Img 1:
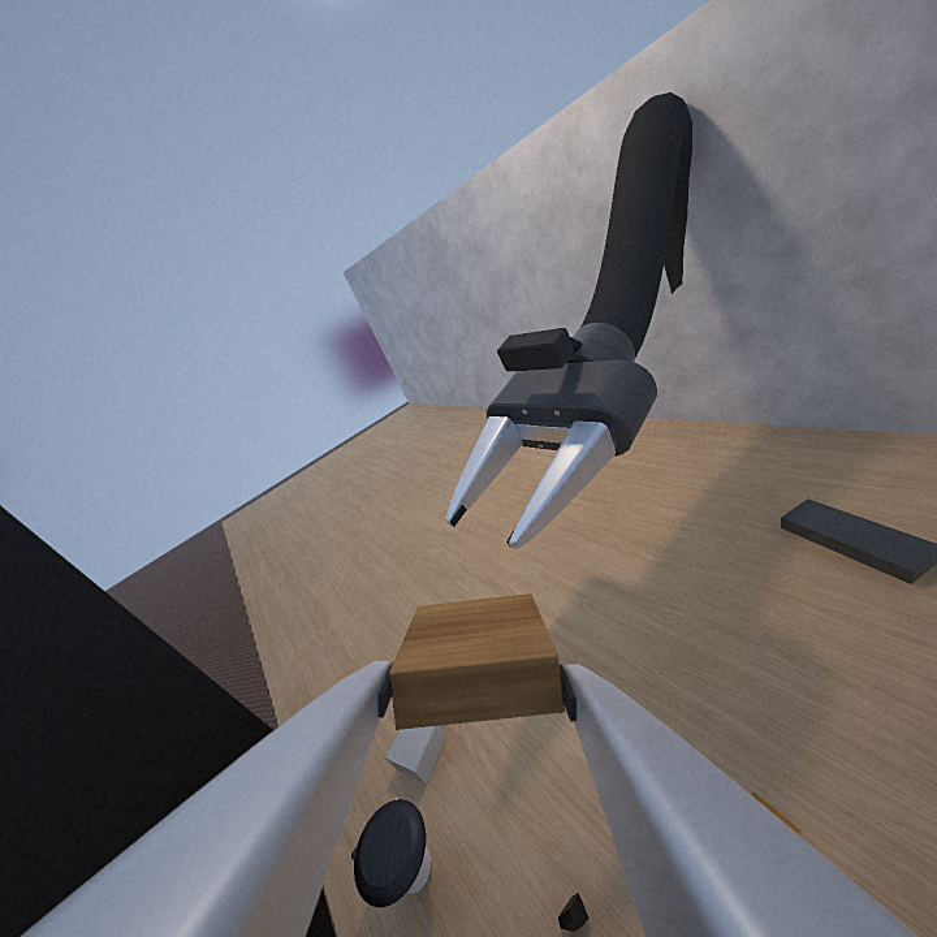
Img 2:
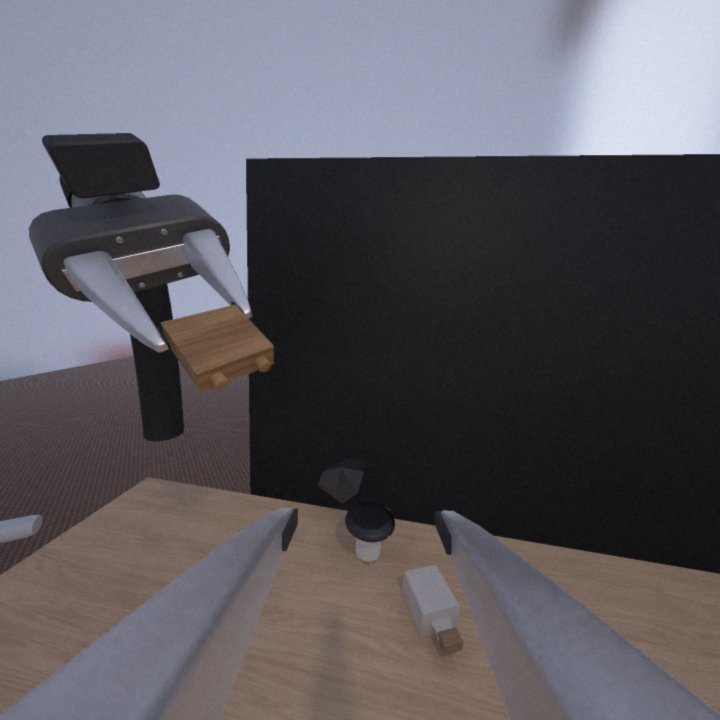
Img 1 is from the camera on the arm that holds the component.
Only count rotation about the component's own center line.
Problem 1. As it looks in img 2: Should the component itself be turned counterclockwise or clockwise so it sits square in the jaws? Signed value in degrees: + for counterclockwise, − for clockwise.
7
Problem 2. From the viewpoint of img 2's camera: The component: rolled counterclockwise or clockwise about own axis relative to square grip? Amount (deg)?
Clockwise, 7°
